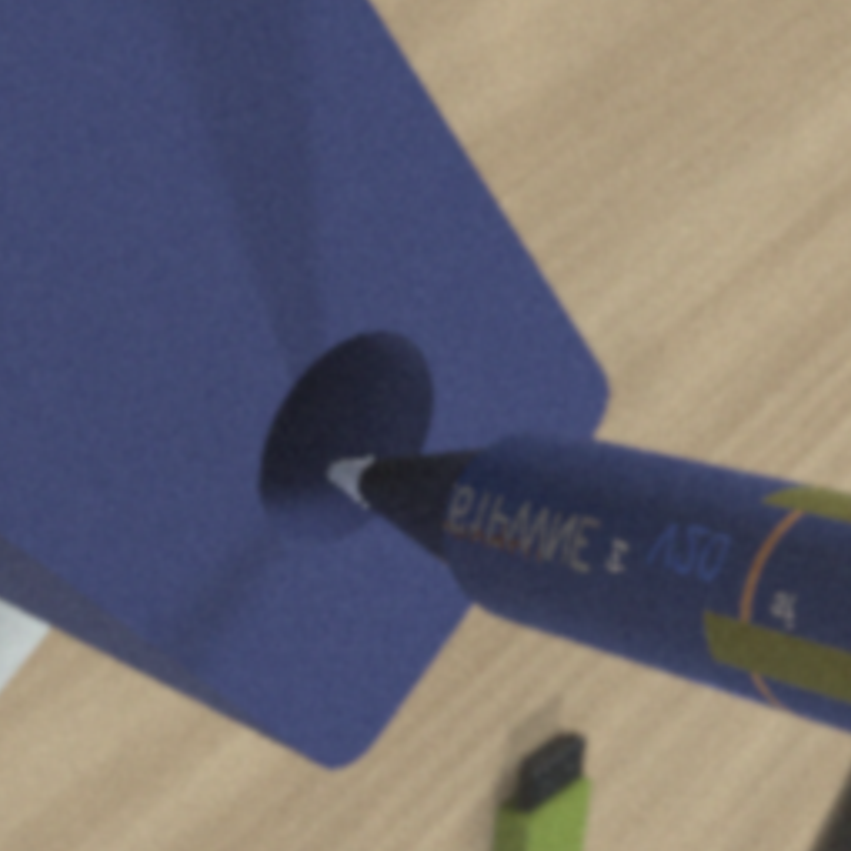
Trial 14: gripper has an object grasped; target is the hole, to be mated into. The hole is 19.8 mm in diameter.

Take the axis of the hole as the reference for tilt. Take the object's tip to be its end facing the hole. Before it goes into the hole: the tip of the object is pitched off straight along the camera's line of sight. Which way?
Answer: Away from the lens
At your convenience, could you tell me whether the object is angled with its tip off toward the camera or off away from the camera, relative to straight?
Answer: Away
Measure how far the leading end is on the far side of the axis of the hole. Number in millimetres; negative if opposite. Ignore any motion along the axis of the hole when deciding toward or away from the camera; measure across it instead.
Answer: -1.8
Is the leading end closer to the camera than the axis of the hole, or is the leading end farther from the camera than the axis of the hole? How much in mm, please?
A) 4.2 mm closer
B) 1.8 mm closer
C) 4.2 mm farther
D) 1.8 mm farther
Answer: B
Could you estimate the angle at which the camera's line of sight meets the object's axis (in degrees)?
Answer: 28 deg
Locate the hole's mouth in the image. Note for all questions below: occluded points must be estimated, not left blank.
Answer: (350, 439)
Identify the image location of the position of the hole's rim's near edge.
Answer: (280, 404)
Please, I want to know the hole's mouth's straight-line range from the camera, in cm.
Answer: 18.4 cm
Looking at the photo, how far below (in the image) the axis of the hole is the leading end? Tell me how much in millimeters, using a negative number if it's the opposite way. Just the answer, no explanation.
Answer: 2.9
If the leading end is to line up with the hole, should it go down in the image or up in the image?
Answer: Up
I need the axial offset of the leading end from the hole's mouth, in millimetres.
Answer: 1.7 mm
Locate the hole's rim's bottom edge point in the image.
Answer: (293, 542)
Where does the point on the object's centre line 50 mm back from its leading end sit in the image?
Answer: (700, 570)
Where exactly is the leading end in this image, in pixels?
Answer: (337, 472)
